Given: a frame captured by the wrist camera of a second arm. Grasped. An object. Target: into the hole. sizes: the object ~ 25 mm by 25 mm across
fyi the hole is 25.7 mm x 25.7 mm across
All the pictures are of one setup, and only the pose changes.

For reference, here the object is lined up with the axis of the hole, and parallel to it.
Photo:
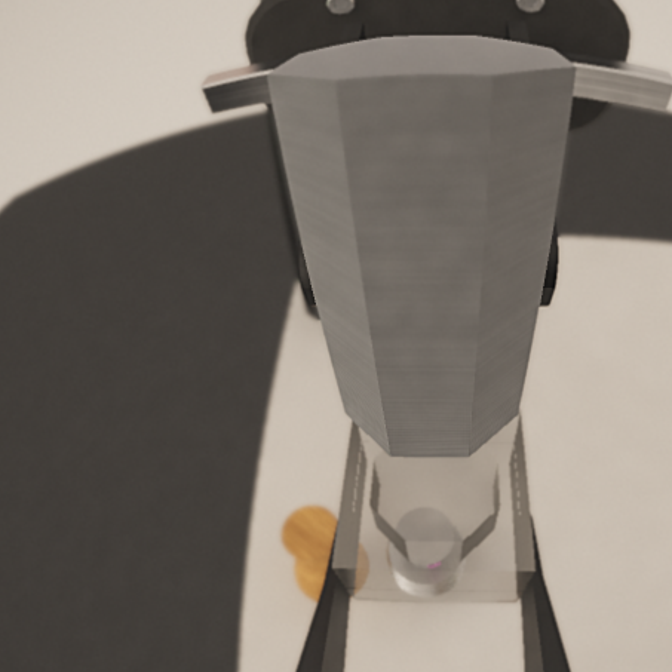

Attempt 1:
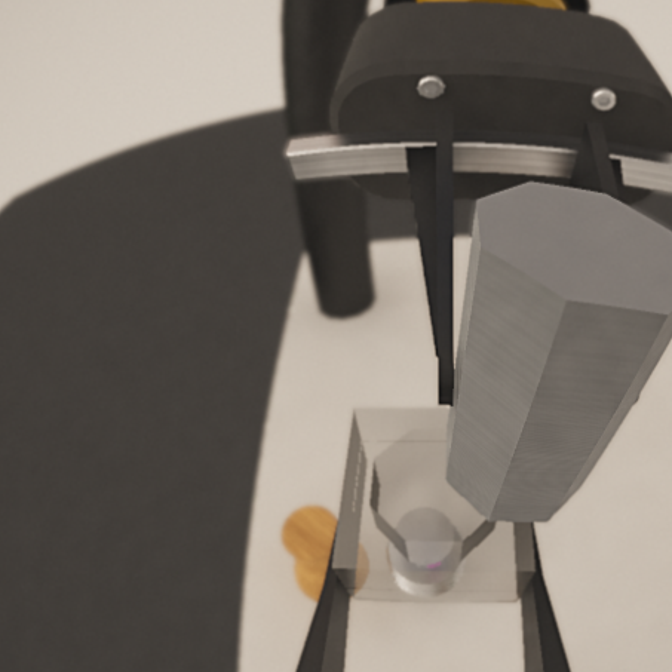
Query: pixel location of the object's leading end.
[513, 459]

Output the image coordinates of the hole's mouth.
[435, 481]

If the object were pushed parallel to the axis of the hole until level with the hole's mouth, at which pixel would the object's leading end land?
[507, 485]

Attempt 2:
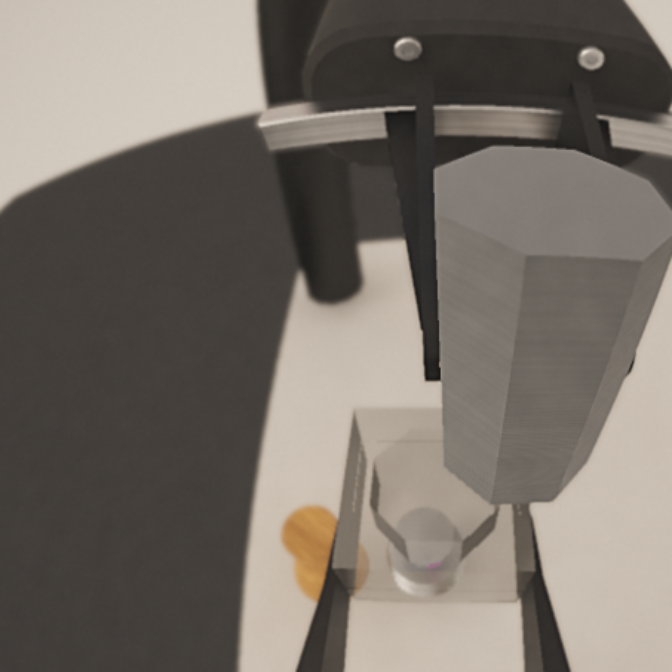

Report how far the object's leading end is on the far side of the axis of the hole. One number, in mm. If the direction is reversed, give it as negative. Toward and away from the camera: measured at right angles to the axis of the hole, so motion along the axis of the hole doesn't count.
1.9

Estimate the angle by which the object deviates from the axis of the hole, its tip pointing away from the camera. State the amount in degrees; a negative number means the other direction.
1

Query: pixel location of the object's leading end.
[514, 439]

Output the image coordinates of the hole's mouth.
[435, 481]

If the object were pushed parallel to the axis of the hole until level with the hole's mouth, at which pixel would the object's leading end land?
[505, 480]

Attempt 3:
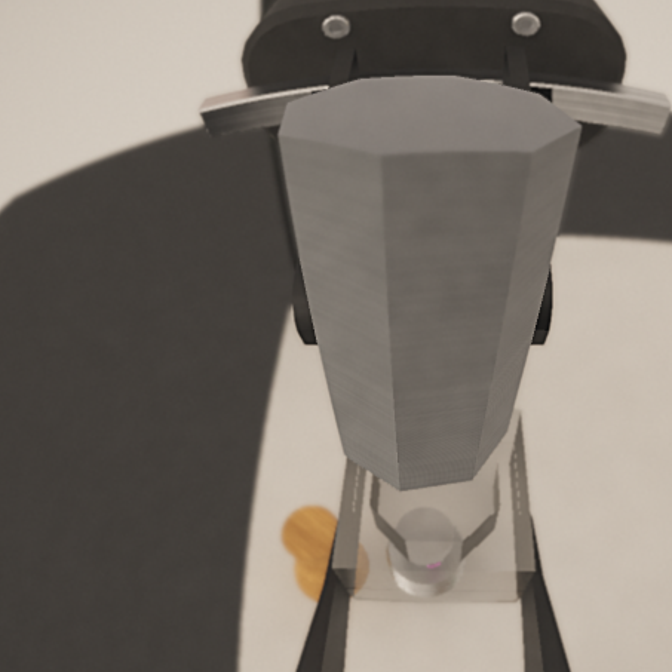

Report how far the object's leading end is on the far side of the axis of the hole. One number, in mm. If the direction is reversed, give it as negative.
-1.8

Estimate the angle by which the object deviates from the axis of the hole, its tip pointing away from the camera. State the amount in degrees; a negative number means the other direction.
1

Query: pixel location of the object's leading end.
[421, 415]

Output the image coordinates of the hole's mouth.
[435, 481]

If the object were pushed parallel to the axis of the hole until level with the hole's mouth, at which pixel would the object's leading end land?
[426, 489]

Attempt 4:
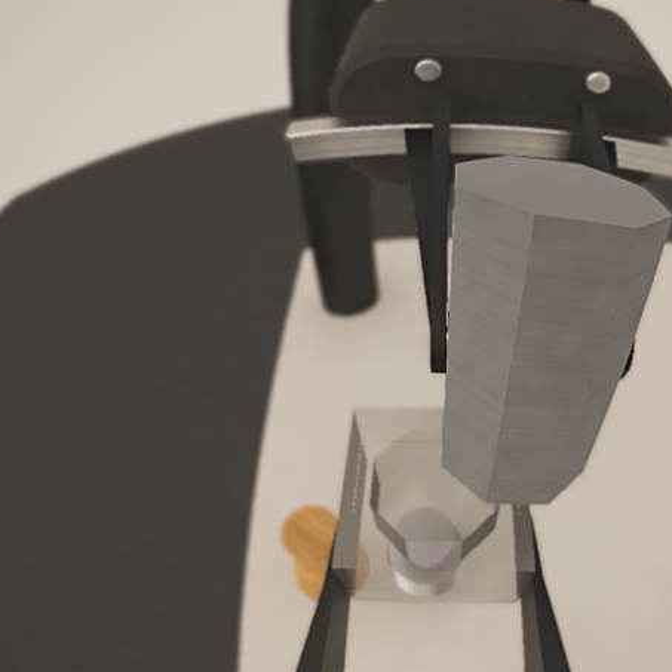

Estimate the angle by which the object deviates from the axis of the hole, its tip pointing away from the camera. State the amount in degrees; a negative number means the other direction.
-8

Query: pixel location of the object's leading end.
[512, 446]

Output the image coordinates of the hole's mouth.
[435, 481]

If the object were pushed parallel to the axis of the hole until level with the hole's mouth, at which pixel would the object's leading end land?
[504, 481]

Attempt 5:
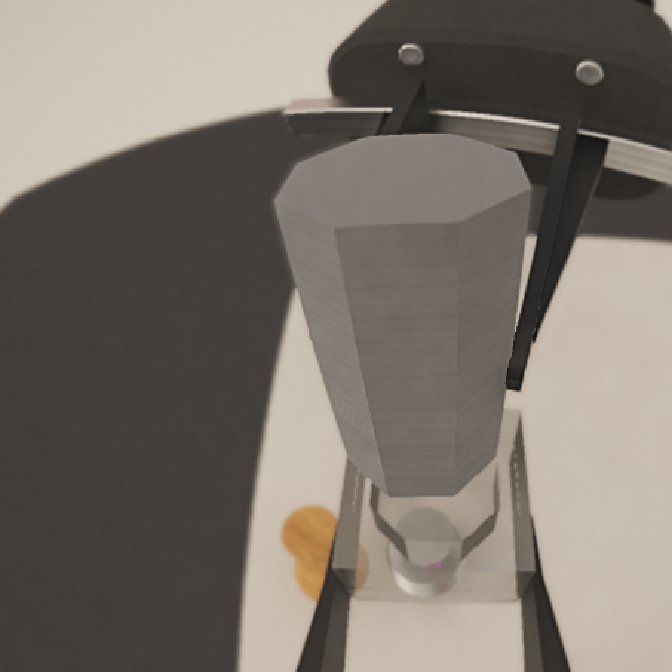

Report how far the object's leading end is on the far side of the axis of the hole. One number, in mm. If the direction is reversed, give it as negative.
0.8

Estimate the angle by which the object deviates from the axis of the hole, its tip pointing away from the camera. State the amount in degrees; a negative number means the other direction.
-1

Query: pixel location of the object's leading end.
[421, 433]

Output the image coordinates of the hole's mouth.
[435, 481]

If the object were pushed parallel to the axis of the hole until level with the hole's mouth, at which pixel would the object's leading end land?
[425, 478]

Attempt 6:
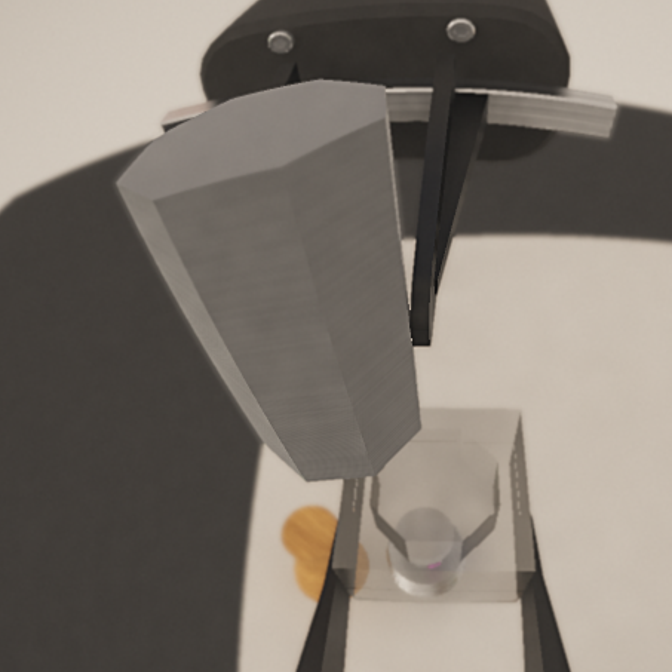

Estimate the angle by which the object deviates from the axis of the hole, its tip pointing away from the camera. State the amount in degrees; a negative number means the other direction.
3

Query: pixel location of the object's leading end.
[341, 409]

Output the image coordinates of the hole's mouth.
[435, 481]

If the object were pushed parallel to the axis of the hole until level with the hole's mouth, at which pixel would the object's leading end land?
[363, 483]

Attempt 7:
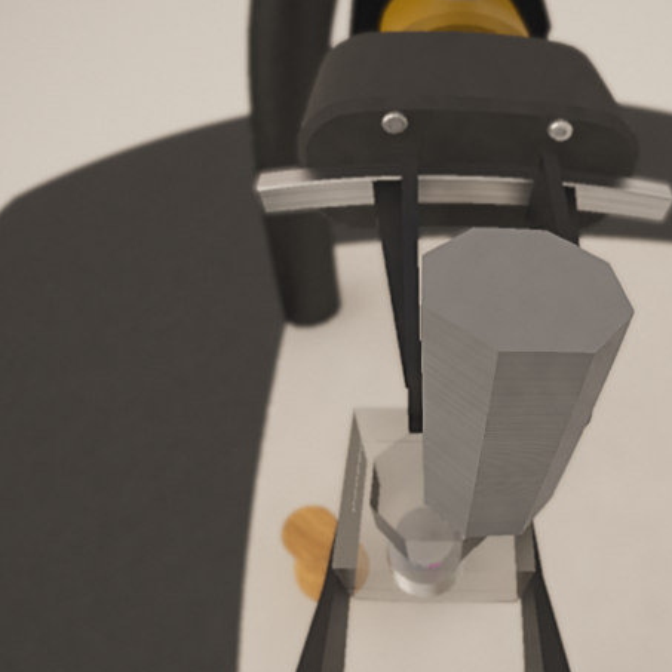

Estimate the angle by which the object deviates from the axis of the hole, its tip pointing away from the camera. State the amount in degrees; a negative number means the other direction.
-1

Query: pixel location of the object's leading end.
[486, 477]

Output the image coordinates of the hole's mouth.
[435, 481]

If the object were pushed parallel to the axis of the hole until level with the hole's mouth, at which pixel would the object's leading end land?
[485, 483]
